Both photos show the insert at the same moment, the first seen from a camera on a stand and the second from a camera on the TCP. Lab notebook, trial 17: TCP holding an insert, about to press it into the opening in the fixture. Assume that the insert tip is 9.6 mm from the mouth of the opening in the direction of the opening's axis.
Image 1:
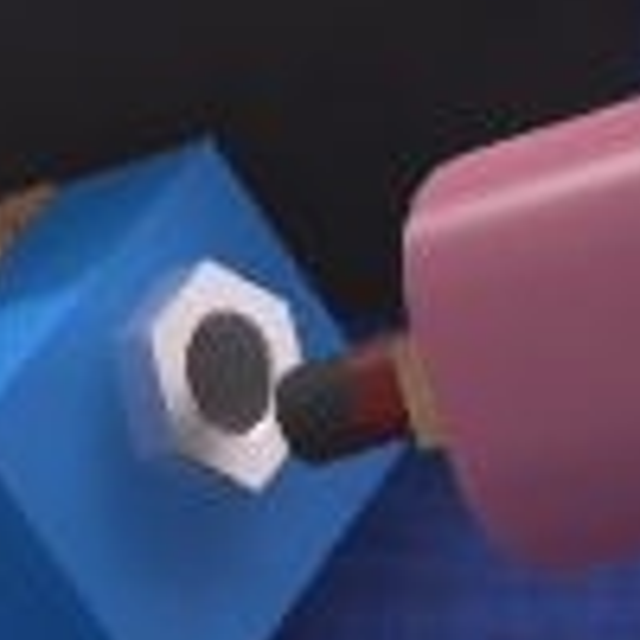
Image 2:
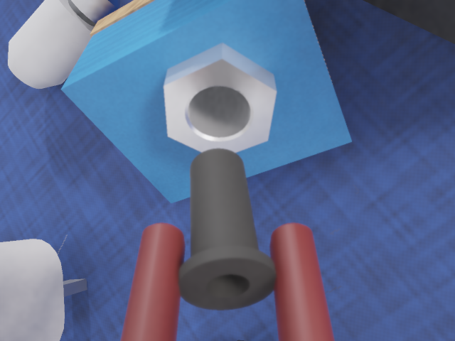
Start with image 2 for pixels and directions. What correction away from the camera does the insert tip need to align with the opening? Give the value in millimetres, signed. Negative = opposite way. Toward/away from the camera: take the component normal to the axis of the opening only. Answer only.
-6.4
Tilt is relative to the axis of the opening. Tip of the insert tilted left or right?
Left
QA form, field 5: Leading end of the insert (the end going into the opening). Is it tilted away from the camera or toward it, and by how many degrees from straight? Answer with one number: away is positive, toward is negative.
3°
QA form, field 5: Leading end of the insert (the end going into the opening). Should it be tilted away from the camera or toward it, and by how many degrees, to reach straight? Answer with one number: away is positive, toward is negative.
-3°
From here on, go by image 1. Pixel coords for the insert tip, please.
(308, 416)
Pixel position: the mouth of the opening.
(232, 374)
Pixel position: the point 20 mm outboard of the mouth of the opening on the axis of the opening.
(362, 338)
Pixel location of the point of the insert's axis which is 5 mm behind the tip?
(342, 404)
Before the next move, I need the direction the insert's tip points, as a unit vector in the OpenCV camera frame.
[-0.75, 0.37, 0.54]
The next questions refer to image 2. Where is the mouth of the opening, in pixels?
(219, 115)
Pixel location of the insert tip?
(217, 169)
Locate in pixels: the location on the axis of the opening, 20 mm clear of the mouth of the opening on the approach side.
(217, 186)
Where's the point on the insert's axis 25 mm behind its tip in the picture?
(227, 280)
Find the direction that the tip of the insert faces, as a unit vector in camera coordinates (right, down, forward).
[-0.08, -0.67, 0.73]
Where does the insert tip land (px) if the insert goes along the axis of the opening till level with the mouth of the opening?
(218, 138)
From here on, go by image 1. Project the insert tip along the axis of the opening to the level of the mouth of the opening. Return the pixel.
(246, 432)
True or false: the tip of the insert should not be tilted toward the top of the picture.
False
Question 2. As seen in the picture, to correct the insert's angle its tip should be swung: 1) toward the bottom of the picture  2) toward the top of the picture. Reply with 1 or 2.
2
